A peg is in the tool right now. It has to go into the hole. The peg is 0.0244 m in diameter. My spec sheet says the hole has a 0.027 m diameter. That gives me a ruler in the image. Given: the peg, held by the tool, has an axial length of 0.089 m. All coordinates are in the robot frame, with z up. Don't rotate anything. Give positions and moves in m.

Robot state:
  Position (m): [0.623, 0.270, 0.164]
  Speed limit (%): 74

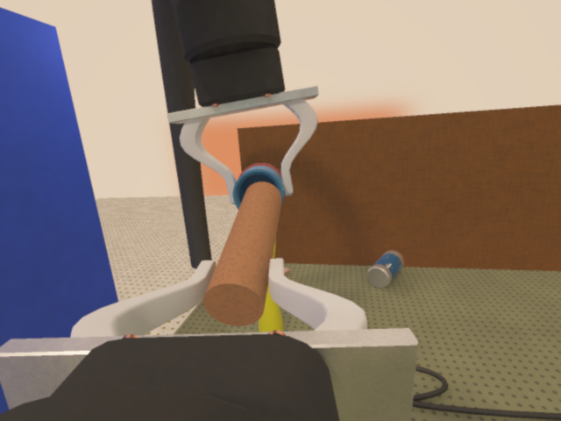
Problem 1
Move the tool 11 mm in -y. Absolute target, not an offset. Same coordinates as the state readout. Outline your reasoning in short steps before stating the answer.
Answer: Now at [0.623, 0.270, 0.164]
Move by [0.000, -0.011, 0.000]
x: 0.623 + 0.000 = 0.623
y: 0.270 - 0.011 = 0.259
z: 0.164 + 0.000 = 0.164
Answer: [0.623, 0.259, 0.164]
